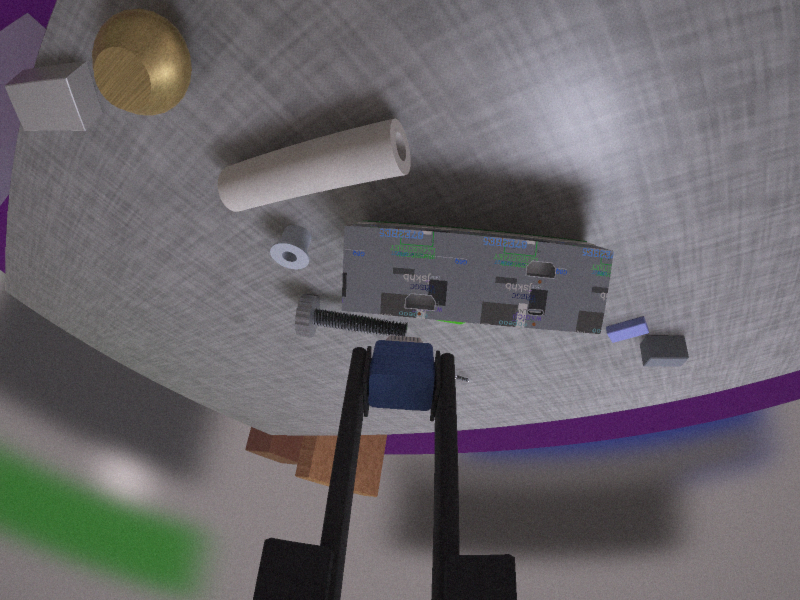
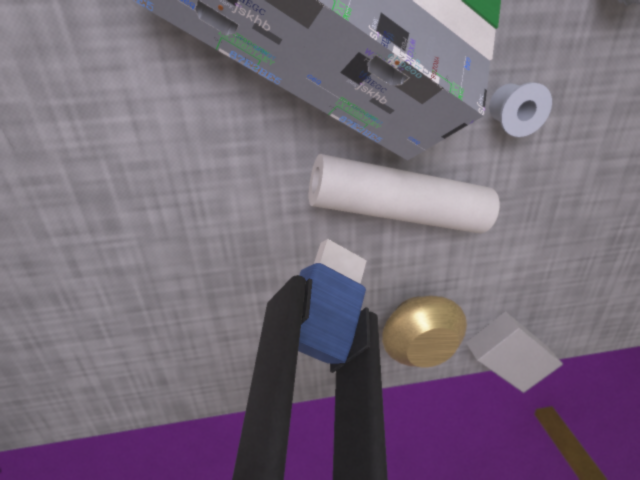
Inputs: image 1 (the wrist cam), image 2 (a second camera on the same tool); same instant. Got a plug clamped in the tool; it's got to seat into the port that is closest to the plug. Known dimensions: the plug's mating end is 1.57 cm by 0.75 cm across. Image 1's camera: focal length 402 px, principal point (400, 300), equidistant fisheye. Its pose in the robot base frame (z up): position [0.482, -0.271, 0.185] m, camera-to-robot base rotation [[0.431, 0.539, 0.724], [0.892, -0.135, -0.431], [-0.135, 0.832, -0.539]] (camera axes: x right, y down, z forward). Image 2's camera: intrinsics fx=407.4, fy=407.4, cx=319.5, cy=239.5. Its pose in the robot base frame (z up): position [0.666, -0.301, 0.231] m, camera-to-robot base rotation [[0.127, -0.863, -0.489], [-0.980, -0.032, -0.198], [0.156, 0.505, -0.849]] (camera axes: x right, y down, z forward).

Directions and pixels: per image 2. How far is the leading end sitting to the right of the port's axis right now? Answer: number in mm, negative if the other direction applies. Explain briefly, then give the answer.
Leading end at (341, 252), port at (386, 72)
Gap along the axis ≈ 77.4 mm
Pushed straight in, it lands at (383, 75)
Its miss has a component of 2.0 px to the left
Scale that way ≈ 2.52 px/mm
Offset = 2.0 / 2.52 = 0.8 mm
So: -0.8
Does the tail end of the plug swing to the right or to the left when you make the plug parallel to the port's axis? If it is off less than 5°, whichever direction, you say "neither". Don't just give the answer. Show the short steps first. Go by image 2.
Leading end at (341, 252)
30 mm back along its center line: (315, 338)
If it were straight, that would be at (320, 342)
The difference has a component of 5.2 px to the left
At about 3.32 px/mm, that's 5.2 / 3.32 = 1.6 mm
Its tail end leans asin(1.6 / 30) = 3° that way, so its leading end points to the right
So: neither
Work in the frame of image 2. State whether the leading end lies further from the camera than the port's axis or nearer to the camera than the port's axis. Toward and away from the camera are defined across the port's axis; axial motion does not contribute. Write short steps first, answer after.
Image 2: leading end at (341, 252), port at (386, 72)
Image 1: leading end at (404, 345), port at (420, 301)
Let g be the gap along the axis, d the offset away from image 2's camera, and s the offset to the right in image 2
s ≈ -0.8 mm
In image 2 it looks 56.2 mm out along the axis: 0.71 g + 0.7 d = 56.2
In image 1 it looks 17.1 mm out along the axis: 0.24 g - 0.73 d + 0.64 s = 17.1
Solving: g = 77.7 mm, d = 1.4 mm
So: further
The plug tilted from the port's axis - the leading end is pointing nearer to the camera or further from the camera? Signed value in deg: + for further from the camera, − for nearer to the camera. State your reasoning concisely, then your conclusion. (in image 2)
If it were straight, the plug would be seen about 70° from end-on
It's seen about 64° from end-on
Its tail end leans 70 - 64 = 6° nearer to the camera, so its leading end points further from the camera
So: 6
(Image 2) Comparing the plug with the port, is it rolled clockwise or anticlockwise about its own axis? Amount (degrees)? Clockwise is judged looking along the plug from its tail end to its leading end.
0°
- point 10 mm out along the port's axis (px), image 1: (418, 306)
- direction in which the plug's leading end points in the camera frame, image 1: [0.04, -0.30, 0.95]
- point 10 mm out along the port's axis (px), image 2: (381, 92)
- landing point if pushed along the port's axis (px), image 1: (420, 298)
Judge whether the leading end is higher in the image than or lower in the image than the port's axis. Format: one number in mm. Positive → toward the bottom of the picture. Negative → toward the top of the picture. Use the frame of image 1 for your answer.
-1.8
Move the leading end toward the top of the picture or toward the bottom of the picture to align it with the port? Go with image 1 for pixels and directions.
down
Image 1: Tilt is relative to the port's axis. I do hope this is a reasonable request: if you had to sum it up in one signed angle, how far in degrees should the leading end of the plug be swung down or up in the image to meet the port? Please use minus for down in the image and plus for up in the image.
-4°
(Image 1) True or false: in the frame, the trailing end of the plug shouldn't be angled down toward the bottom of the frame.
True
